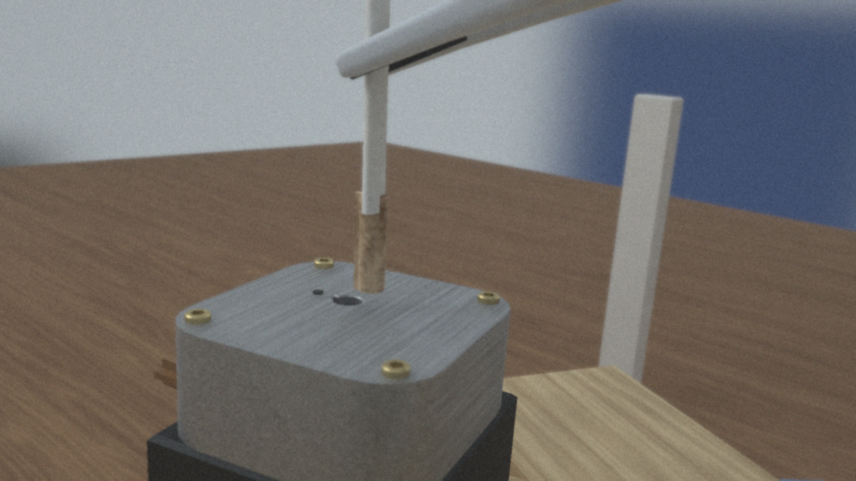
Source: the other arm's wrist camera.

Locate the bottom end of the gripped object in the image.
(371, 289)
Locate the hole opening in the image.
(348, 300)
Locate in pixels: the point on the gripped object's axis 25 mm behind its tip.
(374, 152)
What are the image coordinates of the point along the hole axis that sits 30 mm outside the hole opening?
(354, 137)
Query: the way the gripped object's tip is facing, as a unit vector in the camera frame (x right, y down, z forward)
[-0.04, 0.97, 0.23]
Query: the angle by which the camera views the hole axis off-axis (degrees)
70
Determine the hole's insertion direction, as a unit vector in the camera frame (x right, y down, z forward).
[-0.07, 0.97, 0.25]
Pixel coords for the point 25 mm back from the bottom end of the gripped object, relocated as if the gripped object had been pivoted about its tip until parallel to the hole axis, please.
(378, 152)
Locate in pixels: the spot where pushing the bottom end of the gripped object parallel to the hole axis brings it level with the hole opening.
(370, 304)
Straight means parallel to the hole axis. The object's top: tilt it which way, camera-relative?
Toward the camera.
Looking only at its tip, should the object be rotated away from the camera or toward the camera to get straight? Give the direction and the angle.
Away from the camera, 2°
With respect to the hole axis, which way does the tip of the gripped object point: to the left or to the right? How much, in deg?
1° right
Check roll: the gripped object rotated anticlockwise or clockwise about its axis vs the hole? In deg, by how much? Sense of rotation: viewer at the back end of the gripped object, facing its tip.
14° anticlockwise
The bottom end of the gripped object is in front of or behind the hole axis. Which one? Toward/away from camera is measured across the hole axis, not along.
in front
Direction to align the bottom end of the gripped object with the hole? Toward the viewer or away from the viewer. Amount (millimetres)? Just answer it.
2 mm away
